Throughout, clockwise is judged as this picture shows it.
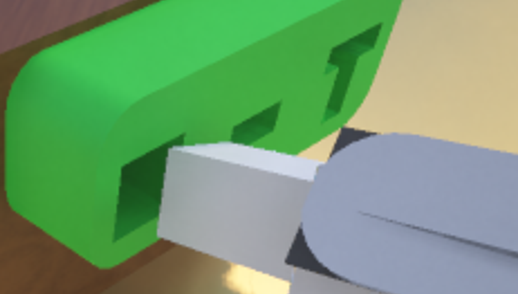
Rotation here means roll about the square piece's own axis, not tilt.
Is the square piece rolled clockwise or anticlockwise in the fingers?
anticlockwise
